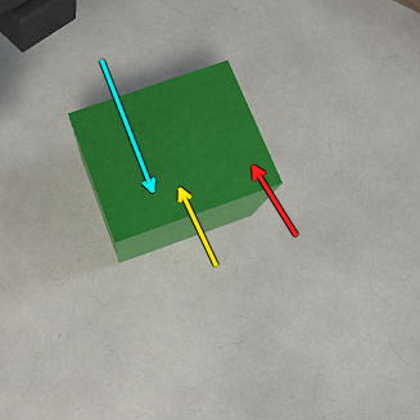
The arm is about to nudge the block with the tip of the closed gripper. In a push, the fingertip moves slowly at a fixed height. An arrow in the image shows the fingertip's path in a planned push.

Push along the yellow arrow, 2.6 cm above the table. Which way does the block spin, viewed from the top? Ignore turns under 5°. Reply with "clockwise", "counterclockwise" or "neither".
neither
